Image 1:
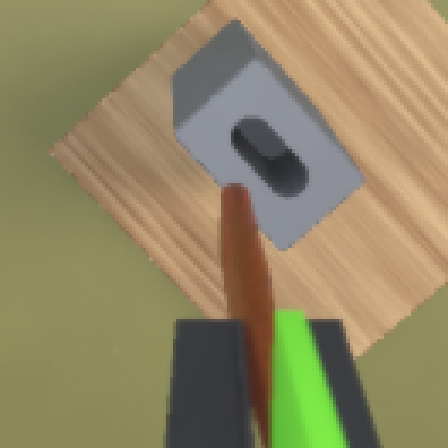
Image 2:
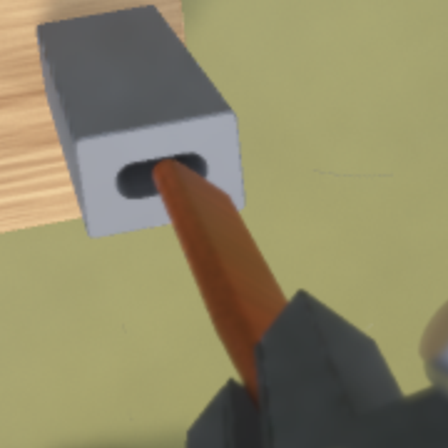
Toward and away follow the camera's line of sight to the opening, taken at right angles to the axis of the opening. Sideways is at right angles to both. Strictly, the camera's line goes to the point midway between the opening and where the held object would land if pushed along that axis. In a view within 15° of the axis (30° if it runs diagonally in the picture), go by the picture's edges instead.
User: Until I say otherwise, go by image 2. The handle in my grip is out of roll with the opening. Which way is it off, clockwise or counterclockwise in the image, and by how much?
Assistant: Clockwise, by 43°.
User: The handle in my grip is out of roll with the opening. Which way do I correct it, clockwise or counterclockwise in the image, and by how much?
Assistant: Counterclockwise, by 43°.
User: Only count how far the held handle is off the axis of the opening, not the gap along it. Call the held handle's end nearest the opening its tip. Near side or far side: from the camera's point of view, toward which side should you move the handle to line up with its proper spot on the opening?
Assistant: Far side
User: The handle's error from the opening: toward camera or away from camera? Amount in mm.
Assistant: Toward camera, 8.3 mm.
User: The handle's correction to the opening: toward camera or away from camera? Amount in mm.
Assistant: Away from camera, 8.3 mm.
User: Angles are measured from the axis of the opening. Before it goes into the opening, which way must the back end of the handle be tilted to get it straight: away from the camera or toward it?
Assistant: The back end must be tilted 2° away from the camera.
